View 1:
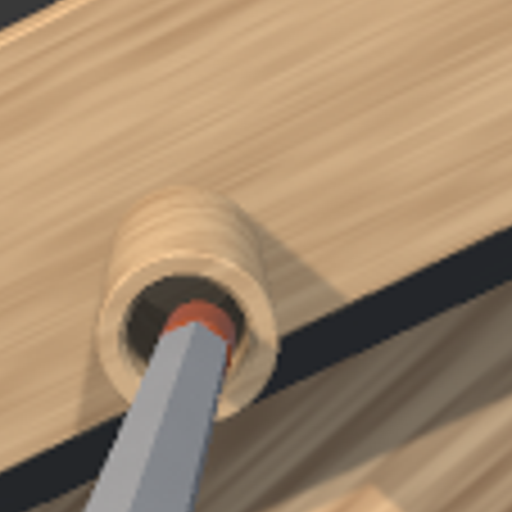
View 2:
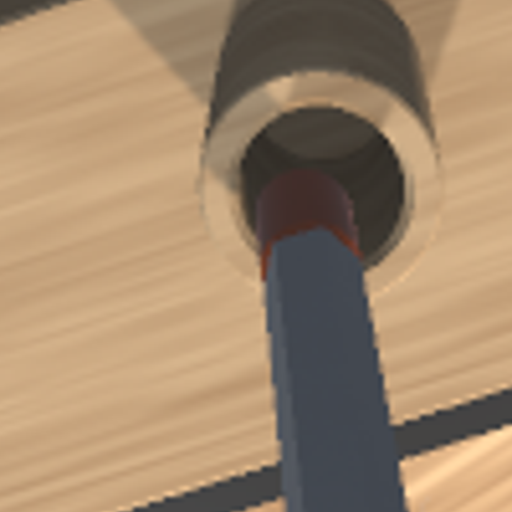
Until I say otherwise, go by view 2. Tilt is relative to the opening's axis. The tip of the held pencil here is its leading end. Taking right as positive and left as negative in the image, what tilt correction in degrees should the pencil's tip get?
4°
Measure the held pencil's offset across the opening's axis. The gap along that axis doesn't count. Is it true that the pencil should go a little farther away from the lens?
No
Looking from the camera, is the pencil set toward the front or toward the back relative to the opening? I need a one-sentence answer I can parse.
It is set toward the back.
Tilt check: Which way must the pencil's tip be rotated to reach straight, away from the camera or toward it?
The tip must be rotated 6° away from the camera.
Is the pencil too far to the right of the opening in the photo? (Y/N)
N
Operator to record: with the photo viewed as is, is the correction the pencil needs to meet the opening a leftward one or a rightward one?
Rightward
